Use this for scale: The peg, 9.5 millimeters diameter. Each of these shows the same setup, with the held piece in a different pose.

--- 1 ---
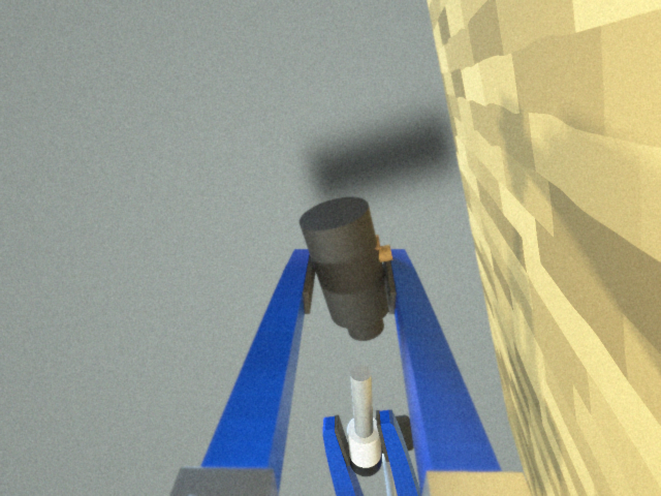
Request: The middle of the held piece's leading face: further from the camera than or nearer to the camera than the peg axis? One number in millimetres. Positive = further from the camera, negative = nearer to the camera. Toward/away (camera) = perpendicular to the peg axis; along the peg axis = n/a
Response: +1

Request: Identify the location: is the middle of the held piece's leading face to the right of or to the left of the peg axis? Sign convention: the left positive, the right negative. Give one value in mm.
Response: -3

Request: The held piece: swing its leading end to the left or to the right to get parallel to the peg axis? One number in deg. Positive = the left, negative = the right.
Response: +10

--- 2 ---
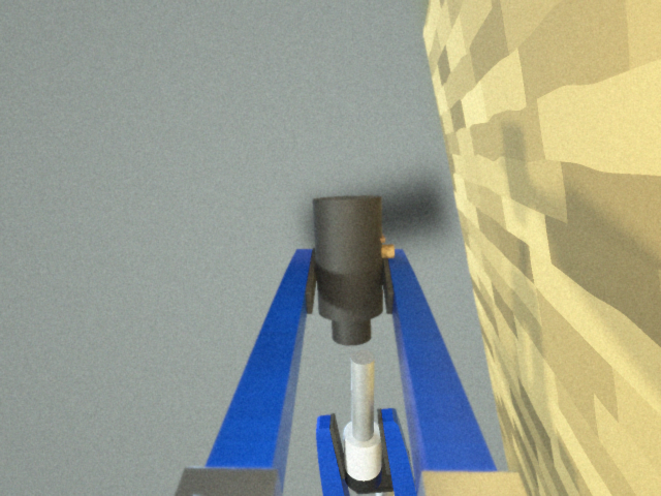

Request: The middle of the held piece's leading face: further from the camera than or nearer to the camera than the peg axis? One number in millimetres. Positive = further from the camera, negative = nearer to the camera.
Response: 0

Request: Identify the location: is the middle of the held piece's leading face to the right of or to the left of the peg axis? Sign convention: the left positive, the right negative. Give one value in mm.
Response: +4

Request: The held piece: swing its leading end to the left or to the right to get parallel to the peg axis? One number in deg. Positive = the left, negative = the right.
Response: +1

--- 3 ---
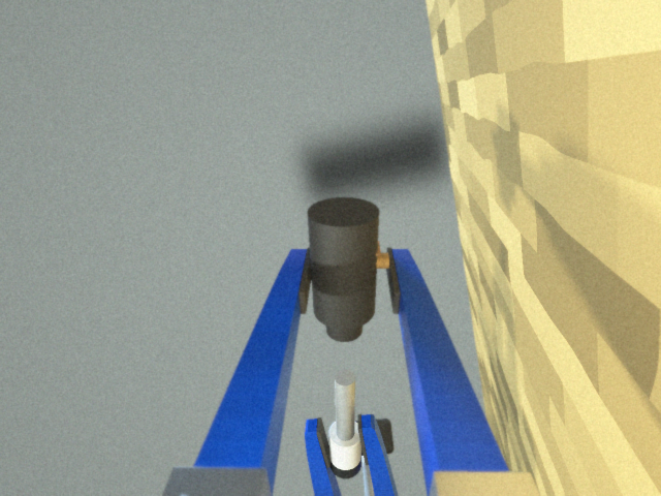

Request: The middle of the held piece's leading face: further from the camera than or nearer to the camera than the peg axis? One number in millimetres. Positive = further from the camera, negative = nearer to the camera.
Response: 0

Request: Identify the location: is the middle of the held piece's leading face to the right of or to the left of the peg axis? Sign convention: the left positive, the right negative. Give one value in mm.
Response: 0

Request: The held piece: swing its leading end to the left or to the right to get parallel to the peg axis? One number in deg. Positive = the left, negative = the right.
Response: 0
